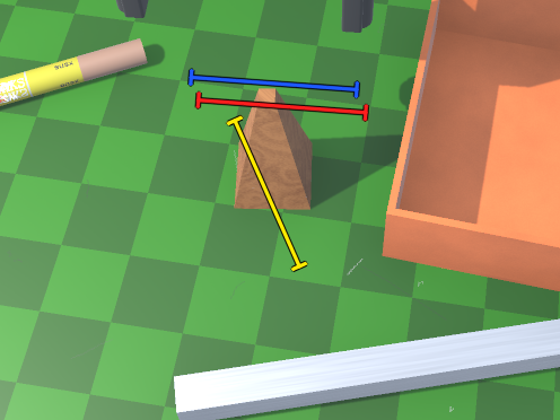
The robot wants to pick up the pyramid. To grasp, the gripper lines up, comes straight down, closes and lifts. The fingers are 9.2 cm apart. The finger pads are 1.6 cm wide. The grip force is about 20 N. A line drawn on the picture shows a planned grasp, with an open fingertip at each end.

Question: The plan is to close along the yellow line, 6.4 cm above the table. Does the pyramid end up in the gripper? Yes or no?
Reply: No
